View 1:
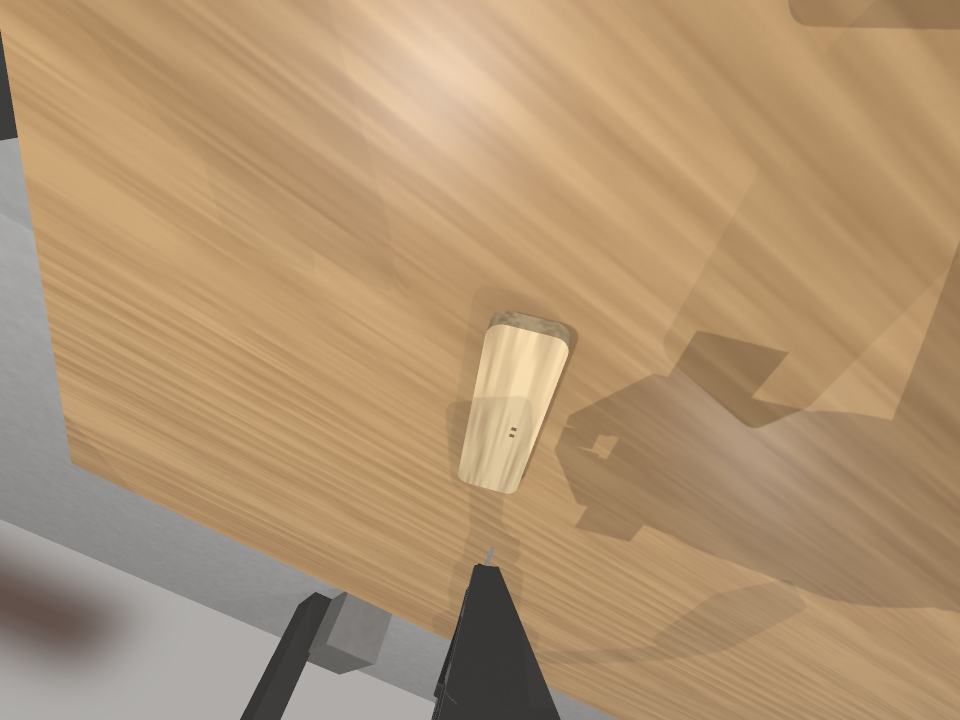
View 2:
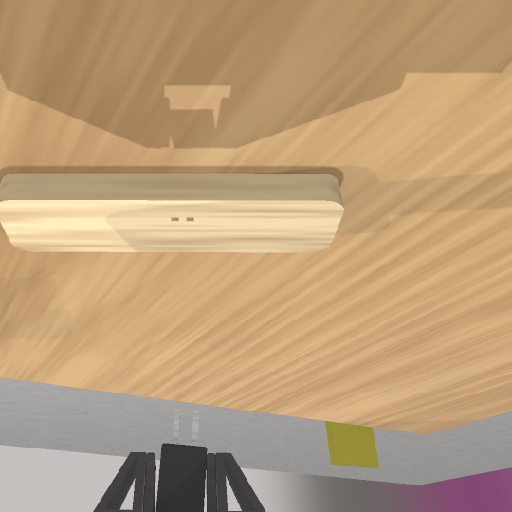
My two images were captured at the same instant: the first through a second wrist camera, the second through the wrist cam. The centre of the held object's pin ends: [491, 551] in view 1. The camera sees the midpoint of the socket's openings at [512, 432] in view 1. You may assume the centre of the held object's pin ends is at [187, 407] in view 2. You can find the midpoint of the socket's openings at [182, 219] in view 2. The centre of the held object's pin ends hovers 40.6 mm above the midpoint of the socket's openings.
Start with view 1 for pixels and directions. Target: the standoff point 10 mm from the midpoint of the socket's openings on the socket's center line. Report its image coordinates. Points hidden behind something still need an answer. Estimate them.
[508, 456]
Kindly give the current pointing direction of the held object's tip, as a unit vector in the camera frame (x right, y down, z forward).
[0.31, -0.52, 0.80]
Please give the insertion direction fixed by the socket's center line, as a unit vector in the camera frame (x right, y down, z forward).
[0.20, -0.61, 0.77]
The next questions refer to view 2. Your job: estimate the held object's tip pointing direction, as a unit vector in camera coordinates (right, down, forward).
[0.08, -0.85, 0.52]
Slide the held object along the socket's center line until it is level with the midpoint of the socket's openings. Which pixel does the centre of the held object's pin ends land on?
[187, 219]
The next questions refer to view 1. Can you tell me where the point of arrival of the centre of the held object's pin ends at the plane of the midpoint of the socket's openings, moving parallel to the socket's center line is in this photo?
[512, 435]
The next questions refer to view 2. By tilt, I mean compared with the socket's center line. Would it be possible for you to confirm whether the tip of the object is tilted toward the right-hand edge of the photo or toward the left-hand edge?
It is tilted toward the right-hand edge.
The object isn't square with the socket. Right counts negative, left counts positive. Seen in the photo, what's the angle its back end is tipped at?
4°
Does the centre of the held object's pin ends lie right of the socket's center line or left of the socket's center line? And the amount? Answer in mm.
right, 1.3 mm
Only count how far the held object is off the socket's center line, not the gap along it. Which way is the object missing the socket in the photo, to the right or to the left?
It's missing it to the right.
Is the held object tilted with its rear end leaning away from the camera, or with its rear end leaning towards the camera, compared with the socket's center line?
away
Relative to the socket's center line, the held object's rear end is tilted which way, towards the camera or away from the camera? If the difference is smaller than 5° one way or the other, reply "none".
away
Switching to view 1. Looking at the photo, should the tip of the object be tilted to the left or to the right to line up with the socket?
To the left.
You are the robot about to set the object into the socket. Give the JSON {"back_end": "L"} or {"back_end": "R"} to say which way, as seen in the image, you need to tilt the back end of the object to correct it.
{"back_end": "R"}
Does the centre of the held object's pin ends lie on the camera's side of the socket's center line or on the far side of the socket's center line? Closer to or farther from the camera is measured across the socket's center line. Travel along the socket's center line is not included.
far side
